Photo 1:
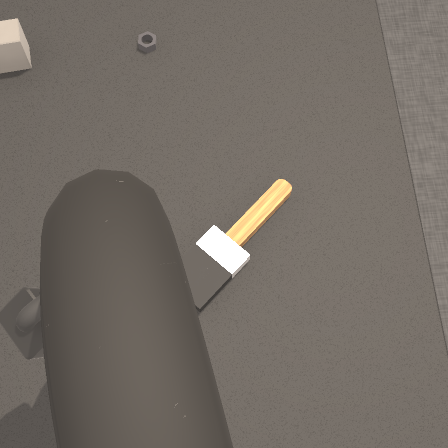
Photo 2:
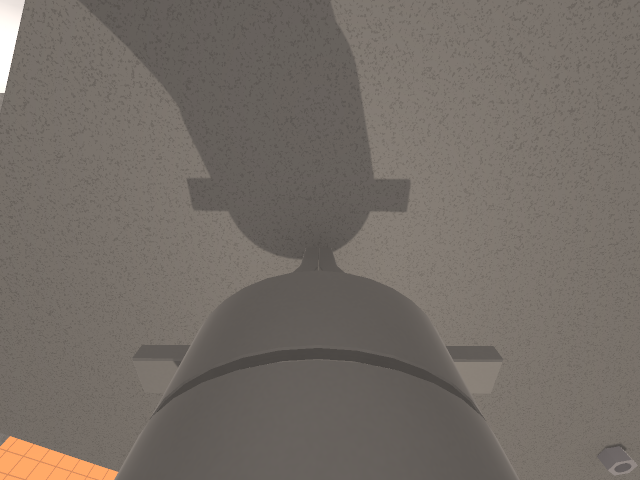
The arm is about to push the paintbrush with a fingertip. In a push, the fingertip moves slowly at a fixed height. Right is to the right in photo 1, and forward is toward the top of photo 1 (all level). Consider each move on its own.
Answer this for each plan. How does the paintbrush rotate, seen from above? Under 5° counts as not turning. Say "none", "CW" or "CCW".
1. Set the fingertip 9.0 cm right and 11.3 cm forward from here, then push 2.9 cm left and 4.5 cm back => CCW
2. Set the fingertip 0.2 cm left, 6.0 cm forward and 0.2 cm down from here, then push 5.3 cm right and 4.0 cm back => CCW
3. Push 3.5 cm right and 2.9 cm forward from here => none
